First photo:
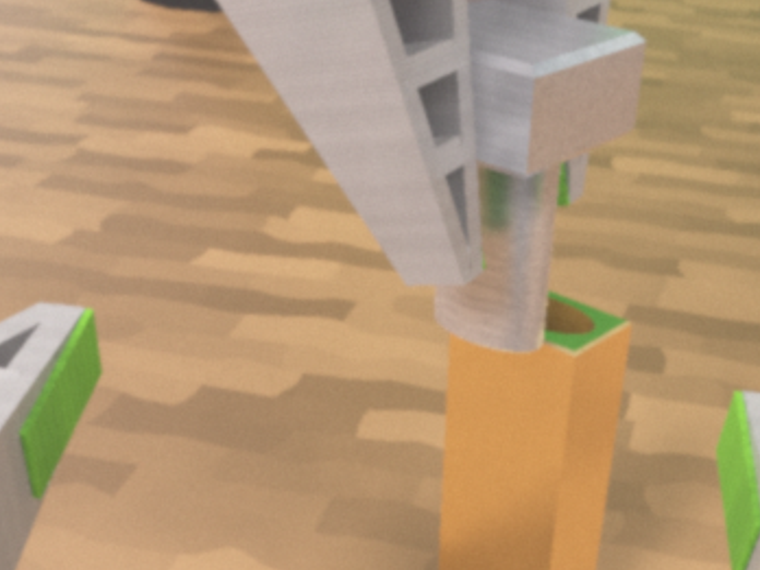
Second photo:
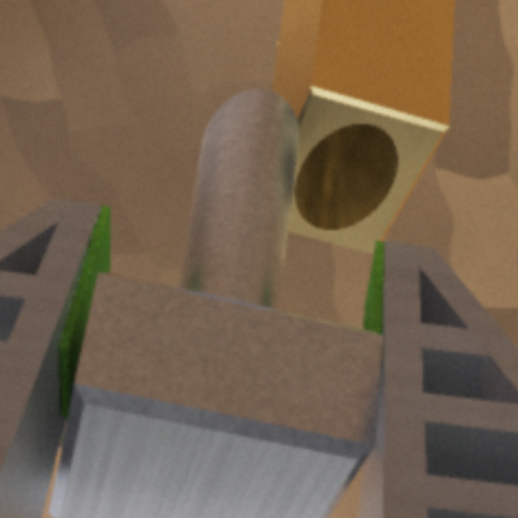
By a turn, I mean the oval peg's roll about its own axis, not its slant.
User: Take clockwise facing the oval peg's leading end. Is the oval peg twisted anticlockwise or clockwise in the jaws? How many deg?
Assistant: 10° anticlockwise
